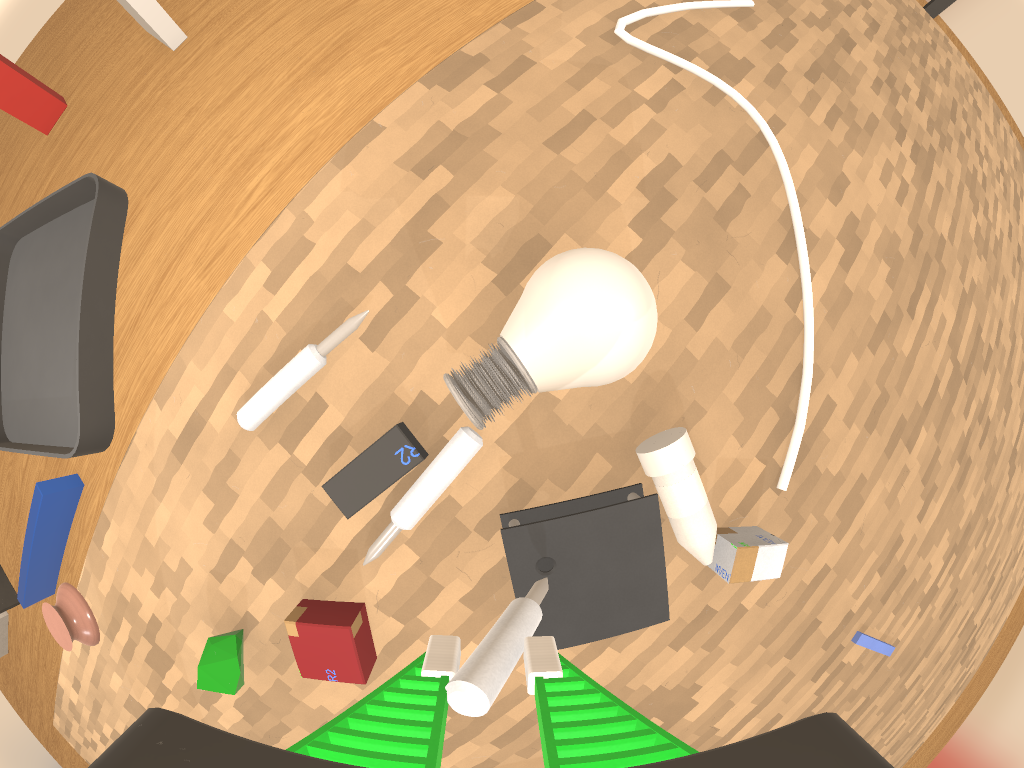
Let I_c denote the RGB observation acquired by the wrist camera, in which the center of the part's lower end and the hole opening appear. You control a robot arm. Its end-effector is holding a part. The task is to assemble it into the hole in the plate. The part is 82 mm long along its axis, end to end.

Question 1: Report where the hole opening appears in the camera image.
(545, 566)
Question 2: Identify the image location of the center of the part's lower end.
(546, 578)
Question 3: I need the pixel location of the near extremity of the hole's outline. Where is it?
(544, 559)
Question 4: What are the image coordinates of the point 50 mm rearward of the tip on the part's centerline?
(506, 641)
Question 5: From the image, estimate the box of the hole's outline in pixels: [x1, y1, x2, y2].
[537, 559, 554, 573]
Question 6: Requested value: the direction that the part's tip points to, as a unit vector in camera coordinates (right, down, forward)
[0.31, 0.02, 0.95]
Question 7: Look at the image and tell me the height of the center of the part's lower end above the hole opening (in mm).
4.8 mm
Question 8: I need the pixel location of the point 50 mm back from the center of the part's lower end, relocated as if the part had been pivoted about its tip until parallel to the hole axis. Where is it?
(565, 648)
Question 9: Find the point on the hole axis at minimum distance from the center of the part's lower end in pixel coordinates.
(547, 571)
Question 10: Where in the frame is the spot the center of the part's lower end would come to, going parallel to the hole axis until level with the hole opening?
(545, 573)
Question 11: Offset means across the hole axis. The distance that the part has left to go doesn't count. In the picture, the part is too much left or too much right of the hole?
Too much left
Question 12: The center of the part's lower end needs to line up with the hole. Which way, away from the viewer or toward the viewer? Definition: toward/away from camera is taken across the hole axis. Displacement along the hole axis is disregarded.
Toward
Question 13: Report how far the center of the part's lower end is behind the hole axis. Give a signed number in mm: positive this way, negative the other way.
3.1
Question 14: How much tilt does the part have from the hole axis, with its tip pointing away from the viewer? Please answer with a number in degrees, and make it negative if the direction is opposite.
7
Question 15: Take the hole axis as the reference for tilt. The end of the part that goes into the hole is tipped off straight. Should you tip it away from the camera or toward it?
toward
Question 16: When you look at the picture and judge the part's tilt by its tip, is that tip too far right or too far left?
The tip is too far right.
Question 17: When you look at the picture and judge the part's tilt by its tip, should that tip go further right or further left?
The tip should go further left.
